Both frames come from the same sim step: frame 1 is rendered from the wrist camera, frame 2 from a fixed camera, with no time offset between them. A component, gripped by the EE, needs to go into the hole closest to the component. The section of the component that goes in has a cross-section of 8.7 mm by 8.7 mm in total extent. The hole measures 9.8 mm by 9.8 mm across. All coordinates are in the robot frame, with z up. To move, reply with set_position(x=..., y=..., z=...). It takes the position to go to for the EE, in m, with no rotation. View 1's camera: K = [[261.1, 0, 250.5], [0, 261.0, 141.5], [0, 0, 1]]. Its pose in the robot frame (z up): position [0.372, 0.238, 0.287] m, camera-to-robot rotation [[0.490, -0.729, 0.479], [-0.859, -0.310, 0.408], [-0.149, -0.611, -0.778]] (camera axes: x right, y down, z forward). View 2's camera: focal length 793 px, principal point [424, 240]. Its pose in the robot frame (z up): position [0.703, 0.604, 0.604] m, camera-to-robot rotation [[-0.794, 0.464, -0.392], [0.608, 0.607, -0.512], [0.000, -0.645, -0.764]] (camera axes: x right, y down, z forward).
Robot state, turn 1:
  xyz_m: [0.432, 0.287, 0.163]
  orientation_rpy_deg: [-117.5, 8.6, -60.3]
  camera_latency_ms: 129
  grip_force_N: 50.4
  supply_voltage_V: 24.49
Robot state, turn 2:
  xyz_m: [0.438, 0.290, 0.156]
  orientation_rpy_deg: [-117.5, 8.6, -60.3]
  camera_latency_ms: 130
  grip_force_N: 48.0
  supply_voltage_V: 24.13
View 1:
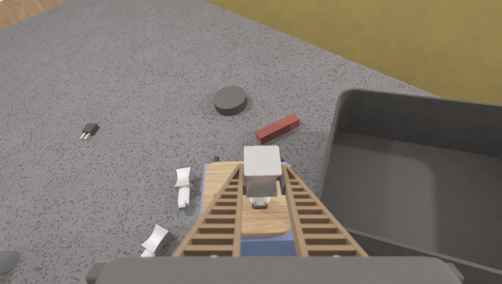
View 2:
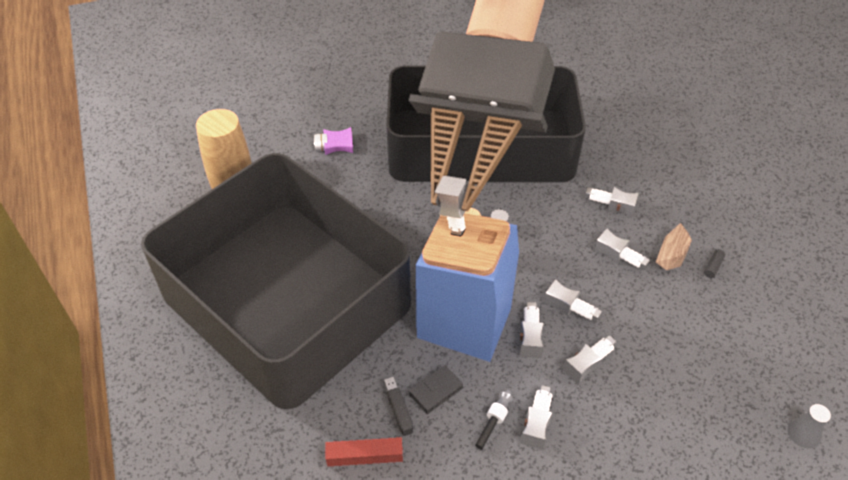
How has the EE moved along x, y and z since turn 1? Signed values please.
[0.006, 0.003, -0.007]

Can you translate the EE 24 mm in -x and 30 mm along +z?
set_position(x=0.414, y=0.290, z=0.186)

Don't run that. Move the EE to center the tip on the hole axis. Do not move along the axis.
set_position(x=0.438, y=0.290, z=0.156)
